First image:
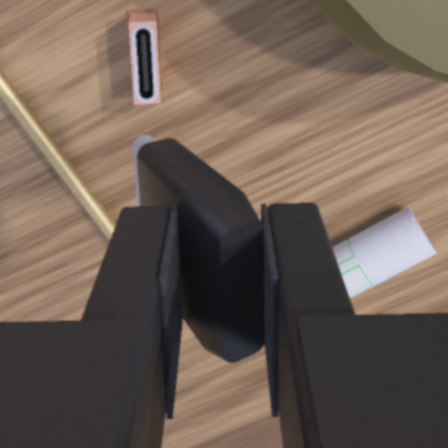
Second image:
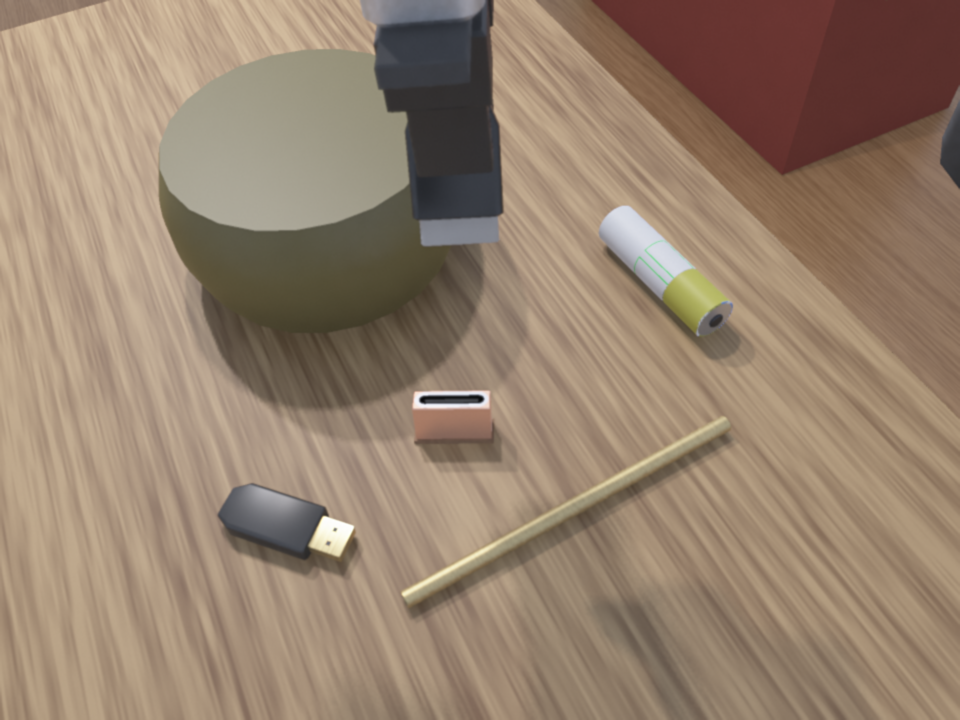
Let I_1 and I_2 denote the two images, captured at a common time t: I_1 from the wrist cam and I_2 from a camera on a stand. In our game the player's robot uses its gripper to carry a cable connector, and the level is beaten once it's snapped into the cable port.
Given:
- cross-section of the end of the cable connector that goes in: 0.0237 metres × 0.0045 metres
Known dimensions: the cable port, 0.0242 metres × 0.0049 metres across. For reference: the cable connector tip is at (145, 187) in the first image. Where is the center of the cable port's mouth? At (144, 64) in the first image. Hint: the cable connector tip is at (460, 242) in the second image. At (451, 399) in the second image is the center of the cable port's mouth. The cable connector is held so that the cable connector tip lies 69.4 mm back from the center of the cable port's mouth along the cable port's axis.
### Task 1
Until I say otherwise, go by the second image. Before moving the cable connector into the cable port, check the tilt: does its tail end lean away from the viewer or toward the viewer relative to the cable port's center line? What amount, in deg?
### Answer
22° away
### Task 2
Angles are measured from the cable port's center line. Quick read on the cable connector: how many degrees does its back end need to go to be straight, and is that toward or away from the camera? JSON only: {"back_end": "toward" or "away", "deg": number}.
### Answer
{"back_end": "toward", "deg": 22}
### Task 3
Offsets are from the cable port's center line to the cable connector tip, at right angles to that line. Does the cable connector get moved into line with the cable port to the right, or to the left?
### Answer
left
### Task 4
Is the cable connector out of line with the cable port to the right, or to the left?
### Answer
right
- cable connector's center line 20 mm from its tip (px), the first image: (186, 231)
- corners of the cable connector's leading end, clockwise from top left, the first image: (131, 137), (152, 133), (159, 233), (139, 239)
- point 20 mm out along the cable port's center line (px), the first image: (144, 82)
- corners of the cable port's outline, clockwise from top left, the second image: (419, 394), (484, 394), (484, 404), (418, 404)
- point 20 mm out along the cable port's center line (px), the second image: (447, 360)
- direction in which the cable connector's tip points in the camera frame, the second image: [0.06, 0.92, 0.39]
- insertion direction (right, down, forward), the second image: [0.05, 0.71, 0.70]
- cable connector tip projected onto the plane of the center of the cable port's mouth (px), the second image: (471, 398)
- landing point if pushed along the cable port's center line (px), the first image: (147, 85)
